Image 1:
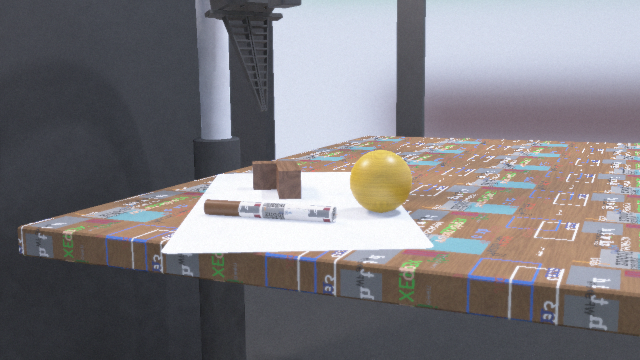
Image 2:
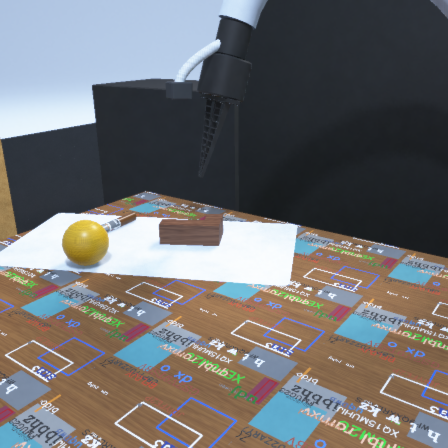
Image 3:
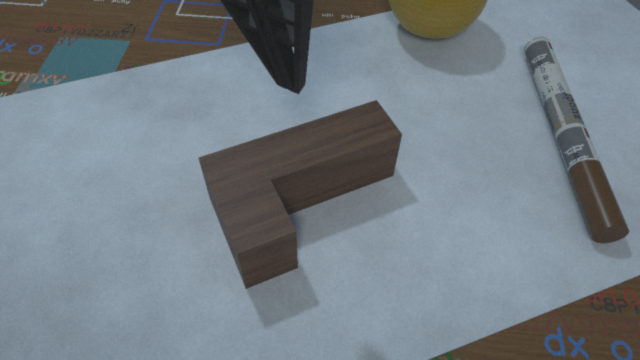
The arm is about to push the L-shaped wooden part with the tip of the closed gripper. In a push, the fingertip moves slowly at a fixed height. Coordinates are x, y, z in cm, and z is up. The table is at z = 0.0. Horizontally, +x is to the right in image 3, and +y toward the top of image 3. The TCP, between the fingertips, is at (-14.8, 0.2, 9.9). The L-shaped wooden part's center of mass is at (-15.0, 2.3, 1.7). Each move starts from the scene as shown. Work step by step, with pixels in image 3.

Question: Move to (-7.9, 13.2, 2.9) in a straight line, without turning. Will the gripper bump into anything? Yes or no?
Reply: Path of the gripper's tip: (291, 84) to (416, 26)
Height above the table: 9.9 cm to 2.9 cm
Nothing is in the way.
Answer: No

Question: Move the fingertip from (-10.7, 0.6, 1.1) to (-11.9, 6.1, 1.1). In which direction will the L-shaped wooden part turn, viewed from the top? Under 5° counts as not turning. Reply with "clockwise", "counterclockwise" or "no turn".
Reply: Center of mass: (293, 182)
Path: (383, 219) to (352, 133)
Looking along the push, its line passes 3.9 cm right of the center of mass.
Pushing on the right turns it counterclockwise.
Answer: counterclockwise

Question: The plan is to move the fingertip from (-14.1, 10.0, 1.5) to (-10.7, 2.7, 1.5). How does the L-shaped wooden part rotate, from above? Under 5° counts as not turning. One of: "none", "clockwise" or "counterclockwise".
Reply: Center of mass: (293, 182)
Path: (312, 78) to (379, 179)
Looking along the push, its line passes 4.0 cm left of the center of mass.
Pushing on the left turns it clockwise.
Answer: clockwise

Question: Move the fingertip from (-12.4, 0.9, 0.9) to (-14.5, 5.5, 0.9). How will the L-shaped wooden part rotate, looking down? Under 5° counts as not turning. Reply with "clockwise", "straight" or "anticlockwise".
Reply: Center of mass: (293, 182)
Path: (347, 214) to (305, 143)
Looking along the push, its line passes 1.8 cm right of the center of mass.
Pushing on the right turns it counterclockwise.
Answer: anticlockwise

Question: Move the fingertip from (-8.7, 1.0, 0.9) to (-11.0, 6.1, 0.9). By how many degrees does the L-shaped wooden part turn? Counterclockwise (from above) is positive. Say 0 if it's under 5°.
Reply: Center of mass: (293, 182)
Path: (422, 213) to (368, 135)
Looking along the push, its line passes 5.2 cm right of the center of mass.
Pushing on the right turns it counterclockwise.
Answer: 25
